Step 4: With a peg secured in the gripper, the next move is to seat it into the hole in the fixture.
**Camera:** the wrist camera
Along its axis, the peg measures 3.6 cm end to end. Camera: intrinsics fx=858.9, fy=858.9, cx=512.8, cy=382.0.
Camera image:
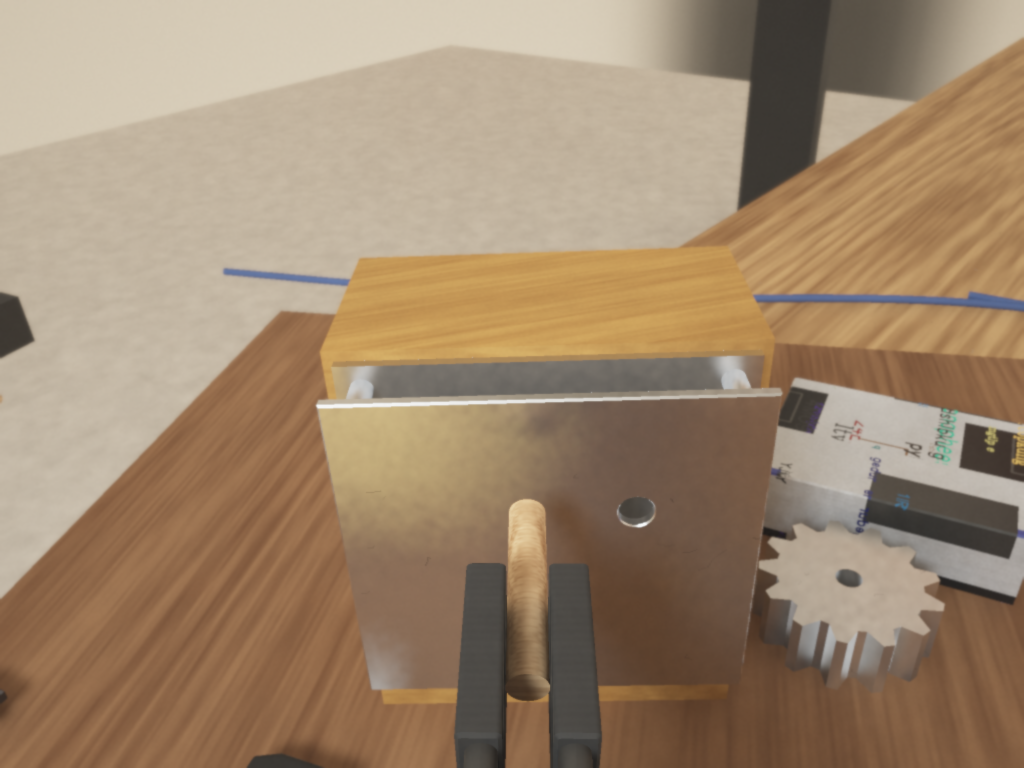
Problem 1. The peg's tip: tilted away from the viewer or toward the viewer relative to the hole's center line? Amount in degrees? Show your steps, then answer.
If it were straight, the peg would be seen about 40° from end-on
It's seen about 44° from end-on
Its back end leans 44 - 40 = 4° away from the viewer, so its tip points toward the viewer
Final answer: 4 degrees toward

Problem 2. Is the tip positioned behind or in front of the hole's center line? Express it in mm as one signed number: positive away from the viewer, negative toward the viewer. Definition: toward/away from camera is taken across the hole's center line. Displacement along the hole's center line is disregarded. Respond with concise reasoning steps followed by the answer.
Tip at (527, 512), hole at (636, 512)
Gap along the axis ≈ 14.7 mm
Pushed straight in, it lands at (527, 463)
Its miss has a component of 57.1 px toward the viewer
Scale that way ≈ 4.0 px/mm
Offset = 57.1 / 4.0 = 14.3 mm
Final answer: -14.3

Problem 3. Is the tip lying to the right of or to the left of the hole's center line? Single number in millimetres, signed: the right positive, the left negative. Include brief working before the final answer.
Tip at (527, 512), hole at (636, 512)
Gap along the axis ≈ 14.7 mm
Pushed straight in, it lands at (527, 463)
Its miss has a component of 104.7 px to the left
Scale that way ≈ 5.09 px/mm
Offset = 104.7 / 5.09 = 20.6 mm
Final answer: -20.6
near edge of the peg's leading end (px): (525, 499)
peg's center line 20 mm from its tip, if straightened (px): (527, 594)
